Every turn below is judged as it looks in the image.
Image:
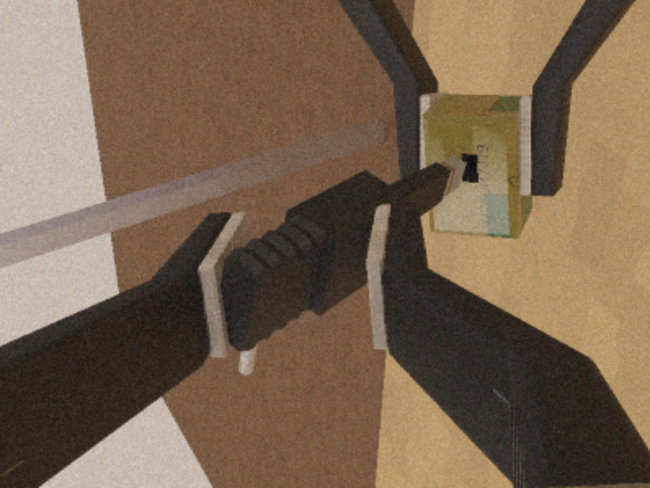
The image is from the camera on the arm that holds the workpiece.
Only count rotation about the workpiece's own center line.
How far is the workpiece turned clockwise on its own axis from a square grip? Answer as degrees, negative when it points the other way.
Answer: 20.4
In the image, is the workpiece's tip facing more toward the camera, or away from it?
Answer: away
